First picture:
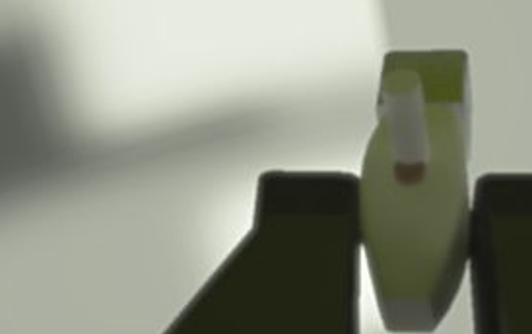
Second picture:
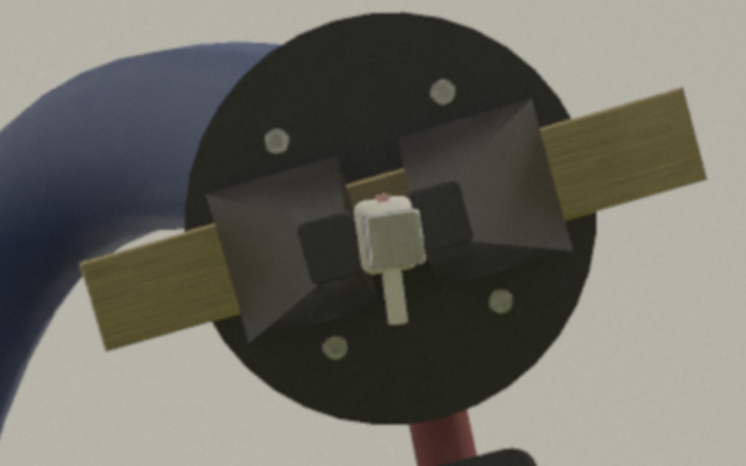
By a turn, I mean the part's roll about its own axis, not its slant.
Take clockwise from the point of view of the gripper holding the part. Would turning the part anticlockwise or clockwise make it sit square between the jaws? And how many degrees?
Clockwise, 8°
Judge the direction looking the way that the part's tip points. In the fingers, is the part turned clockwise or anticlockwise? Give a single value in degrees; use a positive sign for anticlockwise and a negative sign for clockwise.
8
